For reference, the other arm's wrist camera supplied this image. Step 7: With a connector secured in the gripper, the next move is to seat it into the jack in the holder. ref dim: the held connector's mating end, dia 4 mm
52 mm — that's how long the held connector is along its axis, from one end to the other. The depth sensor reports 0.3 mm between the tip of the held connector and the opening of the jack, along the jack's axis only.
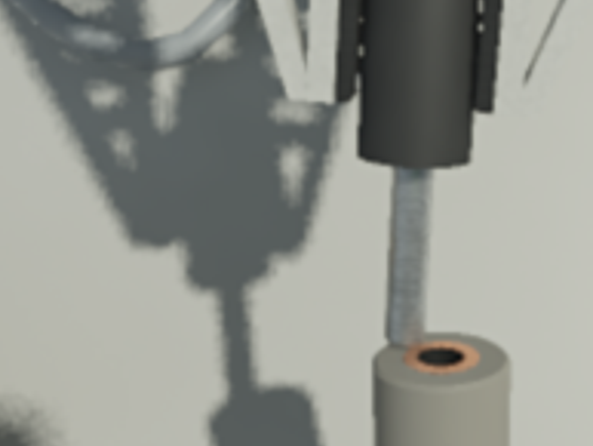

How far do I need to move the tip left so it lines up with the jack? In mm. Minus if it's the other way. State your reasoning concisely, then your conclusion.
Tip at [404, 342], jack at [441, 357]
Gap along the axis ≈ 0.3 mm
Pushed straight in, it lands at [404, 344]
Its miss has a component of 37.0 px left
Scale that way ≈ 10.58 px/mm
Offset = 37.0 / 10.58 = 3.5 mm
Answer: -3.5

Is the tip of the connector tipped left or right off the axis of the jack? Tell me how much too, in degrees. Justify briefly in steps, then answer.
Tip at [404, 342]
30 mm back along its center line: [420, 28]
If it were straight, that would be at [400, 29]
The difference has a component of 20.5 px right
At about 11.03 px/mm, that's 20.5 / 11.03 = 1.9 mm
Its back end leans asin(1.9 / 30) = 4° that way, so its tip points left
Answer: Left, 4°

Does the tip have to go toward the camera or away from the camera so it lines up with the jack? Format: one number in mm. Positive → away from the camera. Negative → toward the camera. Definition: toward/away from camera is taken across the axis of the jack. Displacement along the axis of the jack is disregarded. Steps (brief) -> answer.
Tip at [404, 342], jack at [441, 357]
Gap along the axis ≈ 0.3 mm
Pushed straight in, it lands at [404, 344]
Its miss has a component of 13.1 px away from the camera
Scale that way ≈ 4.29 px/mm
Offset = 13.1 / 4.29 = 3.1 mm
Answer: -3.1

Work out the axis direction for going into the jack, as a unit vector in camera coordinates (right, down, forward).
[0.00, 0.98, 0.20]

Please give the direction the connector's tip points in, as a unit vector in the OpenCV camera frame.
[-0.06, 0.99, 0.16]

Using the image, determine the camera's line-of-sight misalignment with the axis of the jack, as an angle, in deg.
66°

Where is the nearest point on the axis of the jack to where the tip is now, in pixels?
[441, 354]
